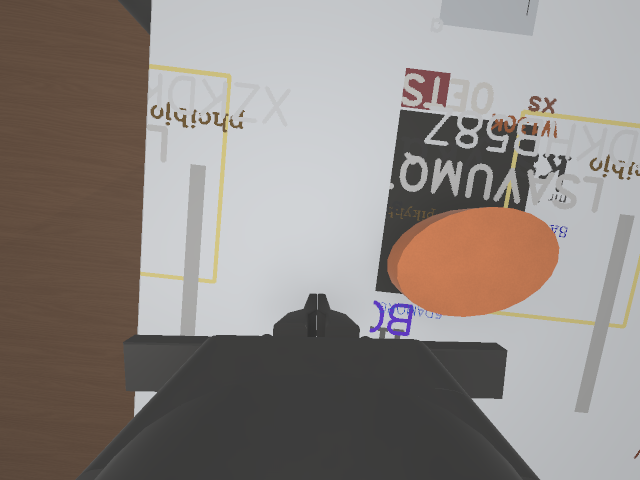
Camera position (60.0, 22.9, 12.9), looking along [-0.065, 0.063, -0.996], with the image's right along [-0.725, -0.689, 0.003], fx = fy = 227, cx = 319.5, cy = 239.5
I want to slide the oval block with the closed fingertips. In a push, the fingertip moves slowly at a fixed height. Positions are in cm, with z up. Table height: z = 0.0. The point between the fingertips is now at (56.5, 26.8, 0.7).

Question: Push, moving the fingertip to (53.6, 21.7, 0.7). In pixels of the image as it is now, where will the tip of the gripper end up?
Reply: (418, 283)

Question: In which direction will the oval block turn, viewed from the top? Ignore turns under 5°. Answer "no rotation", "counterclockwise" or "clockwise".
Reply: no rotation

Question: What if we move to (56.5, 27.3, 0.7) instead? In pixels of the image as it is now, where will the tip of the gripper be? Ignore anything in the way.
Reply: (310, 320)

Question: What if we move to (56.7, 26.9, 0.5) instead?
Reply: (313, 311)
